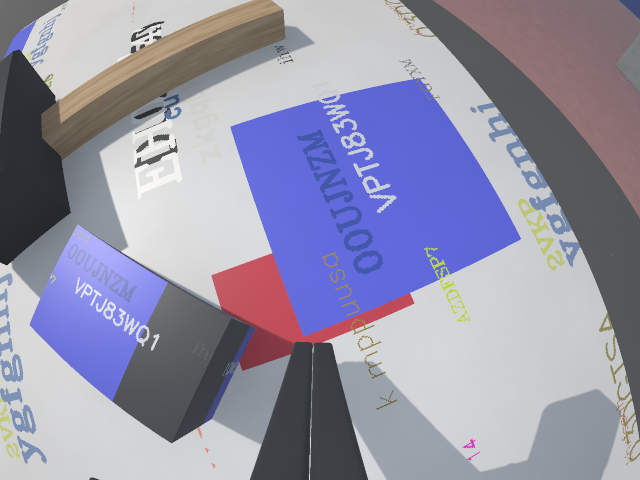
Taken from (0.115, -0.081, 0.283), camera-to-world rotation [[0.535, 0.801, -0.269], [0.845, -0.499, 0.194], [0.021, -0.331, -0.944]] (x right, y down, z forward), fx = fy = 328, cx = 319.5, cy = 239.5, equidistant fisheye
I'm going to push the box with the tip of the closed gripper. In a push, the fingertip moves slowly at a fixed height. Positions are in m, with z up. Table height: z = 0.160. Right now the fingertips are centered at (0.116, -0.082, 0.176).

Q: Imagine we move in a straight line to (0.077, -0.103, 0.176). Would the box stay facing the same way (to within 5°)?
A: No

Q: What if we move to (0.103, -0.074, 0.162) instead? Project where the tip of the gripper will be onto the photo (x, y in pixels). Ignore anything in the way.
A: (311, 312)

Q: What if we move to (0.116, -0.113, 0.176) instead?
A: (231, 401)
